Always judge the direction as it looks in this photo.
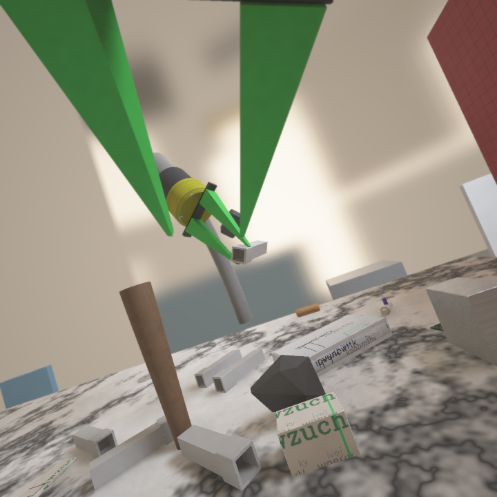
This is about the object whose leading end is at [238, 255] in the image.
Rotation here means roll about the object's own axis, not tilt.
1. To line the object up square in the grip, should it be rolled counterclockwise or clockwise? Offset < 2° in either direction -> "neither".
clockwise
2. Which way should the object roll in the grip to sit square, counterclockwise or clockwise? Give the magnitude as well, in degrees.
clockwise, 26°
